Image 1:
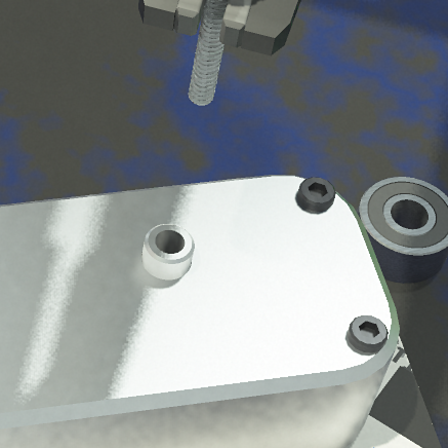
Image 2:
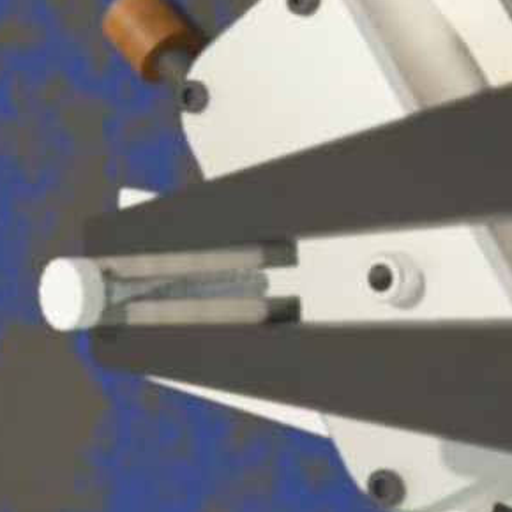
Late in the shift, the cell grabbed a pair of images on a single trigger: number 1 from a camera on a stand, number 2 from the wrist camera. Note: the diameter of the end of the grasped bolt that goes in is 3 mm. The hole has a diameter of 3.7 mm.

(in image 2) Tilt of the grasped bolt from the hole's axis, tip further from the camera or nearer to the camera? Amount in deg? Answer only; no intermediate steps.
nearer, 7 deg
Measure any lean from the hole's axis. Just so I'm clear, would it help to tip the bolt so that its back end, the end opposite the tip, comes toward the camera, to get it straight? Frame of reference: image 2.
Yes
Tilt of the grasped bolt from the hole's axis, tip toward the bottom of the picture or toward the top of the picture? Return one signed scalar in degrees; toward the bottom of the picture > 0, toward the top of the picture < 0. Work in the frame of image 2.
0
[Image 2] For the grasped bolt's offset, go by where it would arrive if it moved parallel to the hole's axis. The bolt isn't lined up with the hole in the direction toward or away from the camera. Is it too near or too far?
Too near
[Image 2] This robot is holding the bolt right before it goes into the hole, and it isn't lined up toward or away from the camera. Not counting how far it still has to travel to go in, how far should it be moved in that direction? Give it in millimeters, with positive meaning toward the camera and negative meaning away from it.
-2 mm
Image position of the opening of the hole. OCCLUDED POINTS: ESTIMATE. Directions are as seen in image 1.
x=170, y=241
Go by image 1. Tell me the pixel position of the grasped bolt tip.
x=200, y=95
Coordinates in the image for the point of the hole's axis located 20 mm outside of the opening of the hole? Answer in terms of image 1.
x=192, y=135
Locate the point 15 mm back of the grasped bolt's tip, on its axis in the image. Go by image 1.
x=216, y=13
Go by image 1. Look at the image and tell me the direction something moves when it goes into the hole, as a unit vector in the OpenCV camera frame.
[-0.04, 0.60, 0.80]
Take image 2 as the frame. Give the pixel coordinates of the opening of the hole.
x=380, y=278
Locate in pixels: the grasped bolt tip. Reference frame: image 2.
x=261, y=283
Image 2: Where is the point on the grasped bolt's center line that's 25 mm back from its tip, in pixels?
x=79, y=293
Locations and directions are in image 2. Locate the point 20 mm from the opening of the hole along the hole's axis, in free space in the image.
x=274, y=283
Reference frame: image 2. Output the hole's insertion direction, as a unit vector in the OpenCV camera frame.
[0.80, -0.03, 0.60]
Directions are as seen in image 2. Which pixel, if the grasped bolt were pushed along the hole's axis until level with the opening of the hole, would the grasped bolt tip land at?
x=394, y=276
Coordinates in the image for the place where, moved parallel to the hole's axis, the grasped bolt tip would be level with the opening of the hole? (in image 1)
x=173, y=229
